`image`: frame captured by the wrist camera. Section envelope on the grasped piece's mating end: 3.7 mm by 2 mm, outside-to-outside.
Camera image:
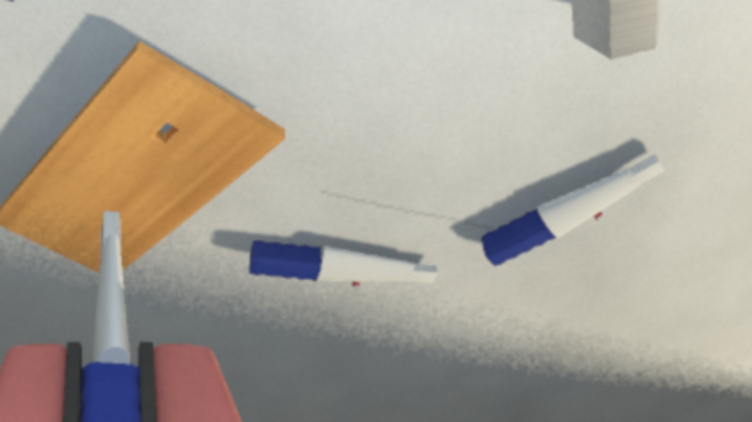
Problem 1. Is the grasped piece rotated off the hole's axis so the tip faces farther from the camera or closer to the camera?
farther
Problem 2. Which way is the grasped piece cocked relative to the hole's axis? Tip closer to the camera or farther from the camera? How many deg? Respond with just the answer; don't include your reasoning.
farther, 12°
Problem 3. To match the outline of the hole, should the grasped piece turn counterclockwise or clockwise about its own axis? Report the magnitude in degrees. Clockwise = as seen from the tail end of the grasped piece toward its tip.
clockwise, 25°
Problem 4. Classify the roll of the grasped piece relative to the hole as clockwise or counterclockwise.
counterclockwise
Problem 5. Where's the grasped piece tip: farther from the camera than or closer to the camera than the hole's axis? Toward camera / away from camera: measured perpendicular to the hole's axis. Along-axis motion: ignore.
closer
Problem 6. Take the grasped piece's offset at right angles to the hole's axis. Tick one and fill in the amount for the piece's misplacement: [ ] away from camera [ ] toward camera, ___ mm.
Toward camera, 9 mm
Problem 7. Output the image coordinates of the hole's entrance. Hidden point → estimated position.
(165, 133)
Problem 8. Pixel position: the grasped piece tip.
(110, 222)
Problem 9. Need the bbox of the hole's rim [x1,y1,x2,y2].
[152, 122, 178, 142]
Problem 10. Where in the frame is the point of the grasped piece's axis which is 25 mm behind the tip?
(110, 382)
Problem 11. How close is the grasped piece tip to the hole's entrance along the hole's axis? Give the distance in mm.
26 mm
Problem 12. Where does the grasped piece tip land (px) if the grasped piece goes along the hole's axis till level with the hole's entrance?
(136, 87)
